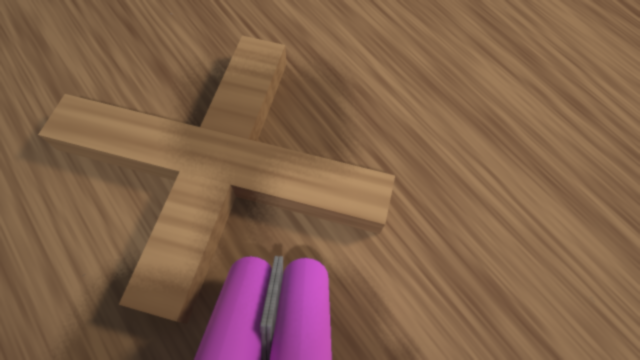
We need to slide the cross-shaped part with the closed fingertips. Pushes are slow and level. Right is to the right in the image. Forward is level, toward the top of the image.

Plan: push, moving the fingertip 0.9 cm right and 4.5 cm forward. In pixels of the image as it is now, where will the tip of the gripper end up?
(309, 150)

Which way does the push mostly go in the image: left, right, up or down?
up

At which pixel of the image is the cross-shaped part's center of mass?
(218, 162)

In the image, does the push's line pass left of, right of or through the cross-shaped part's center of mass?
Right of it

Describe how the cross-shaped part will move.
It slides, and turns counterclockwise by about 25° (seen from above).

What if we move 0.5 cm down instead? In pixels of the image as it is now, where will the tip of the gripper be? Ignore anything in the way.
(279, 281)

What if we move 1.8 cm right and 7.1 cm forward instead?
(335, 89)

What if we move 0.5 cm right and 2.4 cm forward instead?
(297, 204)

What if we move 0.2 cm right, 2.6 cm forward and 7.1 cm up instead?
(264, 49)
